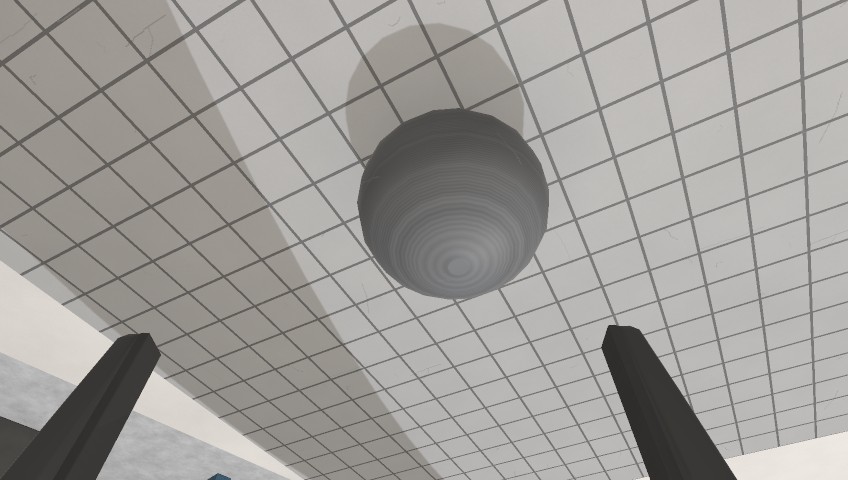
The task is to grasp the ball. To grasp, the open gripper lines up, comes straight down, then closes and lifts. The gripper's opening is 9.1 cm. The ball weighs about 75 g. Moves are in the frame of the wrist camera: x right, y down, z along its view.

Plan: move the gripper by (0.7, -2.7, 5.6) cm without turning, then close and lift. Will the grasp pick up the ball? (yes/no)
yes

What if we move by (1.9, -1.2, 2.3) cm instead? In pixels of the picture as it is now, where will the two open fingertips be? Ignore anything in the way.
(282, 274) and (644, 268)

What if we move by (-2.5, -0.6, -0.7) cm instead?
(2, 319) and (484, 311)

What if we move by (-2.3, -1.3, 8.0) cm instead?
(212, 262) and (459, 258)
